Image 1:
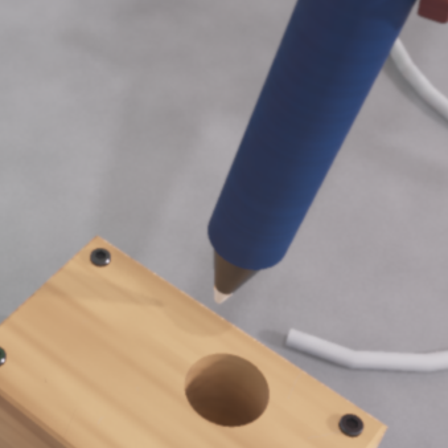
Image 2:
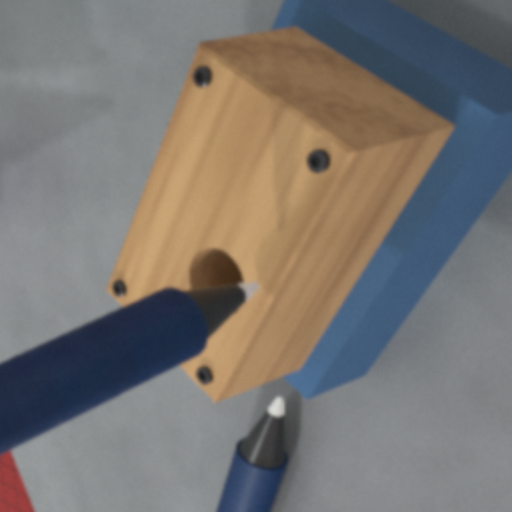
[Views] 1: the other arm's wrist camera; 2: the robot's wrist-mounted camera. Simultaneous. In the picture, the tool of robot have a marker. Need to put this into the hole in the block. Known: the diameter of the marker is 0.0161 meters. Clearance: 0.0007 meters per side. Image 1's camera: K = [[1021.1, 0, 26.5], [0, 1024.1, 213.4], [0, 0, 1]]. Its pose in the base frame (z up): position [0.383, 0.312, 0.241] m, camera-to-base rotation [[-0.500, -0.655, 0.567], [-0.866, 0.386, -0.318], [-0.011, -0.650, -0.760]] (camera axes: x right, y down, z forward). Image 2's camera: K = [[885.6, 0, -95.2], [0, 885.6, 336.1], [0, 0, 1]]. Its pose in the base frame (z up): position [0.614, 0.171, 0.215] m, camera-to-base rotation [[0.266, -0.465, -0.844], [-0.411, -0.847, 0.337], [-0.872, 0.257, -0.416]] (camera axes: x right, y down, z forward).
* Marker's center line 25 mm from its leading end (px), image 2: (171, 326)
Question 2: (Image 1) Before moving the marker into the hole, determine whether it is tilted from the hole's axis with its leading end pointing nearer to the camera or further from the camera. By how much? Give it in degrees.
0°
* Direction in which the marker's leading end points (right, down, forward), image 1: [-0.10, 0.61, 0.78]
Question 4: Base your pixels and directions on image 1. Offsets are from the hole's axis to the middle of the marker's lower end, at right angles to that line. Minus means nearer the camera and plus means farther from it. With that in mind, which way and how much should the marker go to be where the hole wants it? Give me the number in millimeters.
-17 mm
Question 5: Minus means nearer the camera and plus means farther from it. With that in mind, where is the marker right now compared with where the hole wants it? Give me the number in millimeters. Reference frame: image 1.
+17 mm
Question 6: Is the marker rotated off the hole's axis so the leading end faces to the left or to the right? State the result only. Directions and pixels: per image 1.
Left
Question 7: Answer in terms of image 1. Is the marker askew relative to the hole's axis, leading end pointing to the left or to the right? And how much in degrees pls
7° left
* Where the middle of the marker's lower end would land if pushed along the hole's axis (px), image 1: (214, 316)
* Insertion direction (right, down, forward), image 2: [0.87, -0.26, 0.42]
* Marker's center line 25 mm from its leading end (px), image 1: (250, 229)
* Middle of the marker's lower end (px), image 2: (256, 285)
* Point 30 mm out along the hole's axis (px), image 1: (249, 304)
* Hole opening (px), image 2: (215, 283)
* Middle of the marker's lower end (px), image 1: (218, 300)
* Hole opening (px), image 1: (226, 389)
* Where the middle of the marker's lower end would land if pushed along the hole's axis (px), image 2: (276, 279)
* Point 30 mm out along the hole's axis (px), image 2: (120, 313)
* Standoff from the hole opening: 6 mm
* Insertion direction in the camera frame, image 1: [0.01, 0.65, 0.76]
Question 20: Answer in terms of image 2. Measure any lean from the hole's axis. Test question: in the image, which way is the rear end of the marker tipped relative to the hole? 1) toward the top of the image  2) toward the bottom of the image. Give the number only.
2
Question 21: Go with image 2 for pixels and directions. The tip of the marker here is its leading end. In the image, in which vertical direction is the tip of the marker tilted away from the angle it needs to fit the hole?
Up
